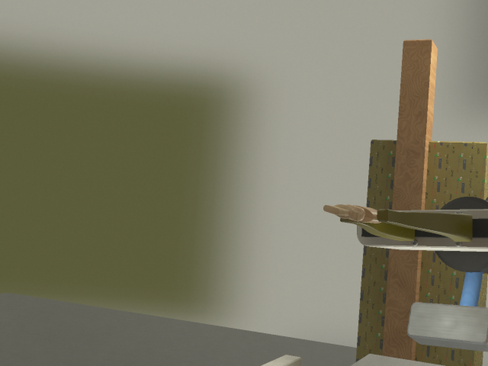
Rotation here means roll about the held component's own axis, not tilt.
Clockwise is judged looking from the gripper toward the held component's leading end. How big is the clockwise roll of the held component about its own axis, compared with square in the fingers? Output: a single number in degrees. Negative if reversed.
-15.9

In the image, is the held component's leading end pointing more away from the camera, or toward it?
Toward
